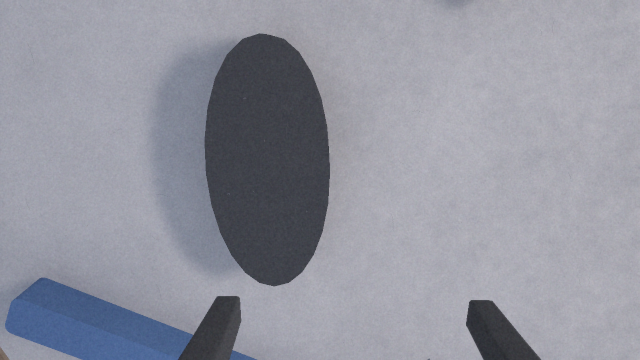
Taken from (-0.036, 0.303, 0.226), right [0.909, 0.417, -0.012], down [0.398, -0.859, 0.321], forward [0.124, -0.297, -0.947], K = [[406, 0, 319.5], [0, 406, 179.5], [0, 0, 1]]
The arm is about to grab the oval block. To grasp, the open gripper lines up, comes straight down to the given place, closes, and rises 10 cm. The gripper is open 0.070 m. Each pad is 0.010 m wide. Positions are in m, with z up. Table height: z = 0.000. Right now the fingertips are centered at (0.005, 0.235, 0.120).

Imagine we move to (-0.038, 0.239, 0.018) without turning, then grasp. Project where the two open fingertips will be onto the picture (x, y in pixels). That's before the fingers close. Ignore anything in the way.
(205, 154) and (337, 156)

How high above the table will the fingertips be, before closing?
0.018 m

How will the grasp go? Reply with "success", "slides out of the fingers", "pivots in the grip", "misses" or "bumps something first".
success

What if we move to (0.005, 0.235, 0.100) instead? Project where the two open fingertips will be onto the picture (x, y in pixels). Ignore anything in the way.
(251, 275) and (449, 278)

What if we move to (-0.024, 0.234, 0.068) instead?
(198, 209) and (365, 211)

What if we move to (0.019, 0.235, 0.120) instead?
(280, 324) and (504, 328)
